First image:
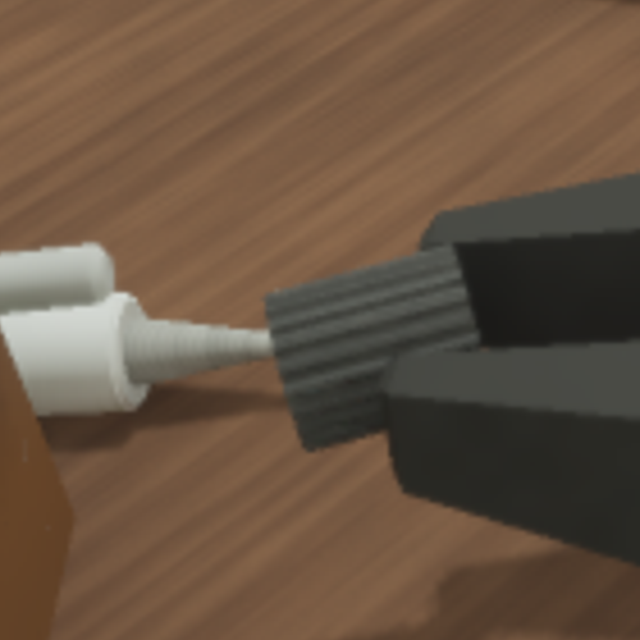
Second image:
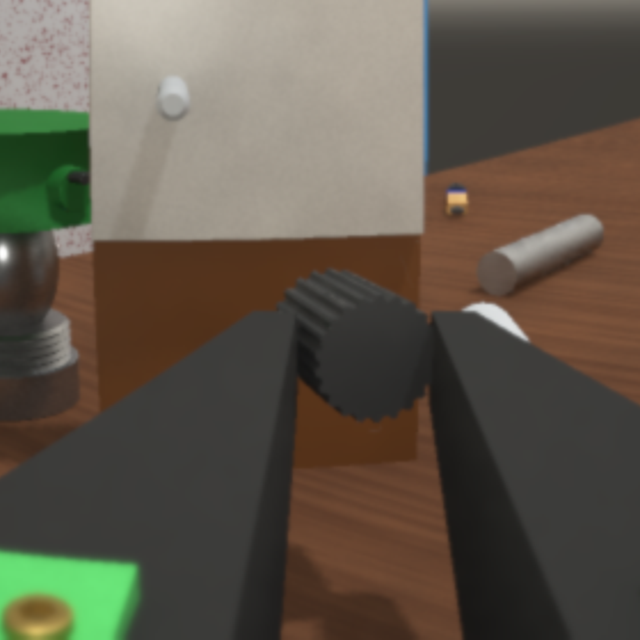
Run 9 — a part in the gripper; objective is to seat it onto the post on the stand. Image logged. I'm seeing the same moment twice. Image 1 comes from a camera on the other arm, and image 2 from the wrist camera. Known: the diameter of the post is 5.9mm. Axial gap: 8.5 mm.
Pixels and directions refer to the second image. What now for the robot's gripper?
Tilt the part's rear end 10.1° to the left and 3.4° toward the bottom of the picture, pivoting on its leading end. Move the part 25.2 mm to the left and 37.1 mm toward the top of the picture. Then push it straight on.
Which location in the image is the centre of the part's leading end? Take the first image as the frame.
(286, 373)
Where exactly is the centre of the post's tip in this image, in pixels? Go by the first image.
(108, 273)
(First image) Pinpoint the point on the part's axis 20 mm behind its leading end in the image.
(446, 330)
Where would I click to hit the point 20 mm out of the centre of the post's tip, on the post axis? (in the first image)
(309, 251)
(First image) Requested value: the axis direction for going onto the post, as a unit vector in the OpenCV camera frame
[-0.99, 0.10, 0.08]
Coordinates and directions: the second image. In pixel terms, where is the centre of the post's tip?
(173, 104)
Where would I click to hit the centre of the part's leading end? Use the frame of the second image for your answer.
(328, 326)
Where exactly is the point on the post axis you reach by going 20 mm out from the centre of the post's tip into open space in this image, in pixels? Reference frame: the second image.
(173, 116)
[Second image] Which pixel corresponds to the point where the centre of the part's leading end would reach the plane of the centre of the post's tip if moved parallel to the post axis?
(321, 312)
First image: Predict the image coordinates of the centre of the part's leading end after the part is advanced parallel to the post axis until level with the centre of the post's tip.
(217, 381)
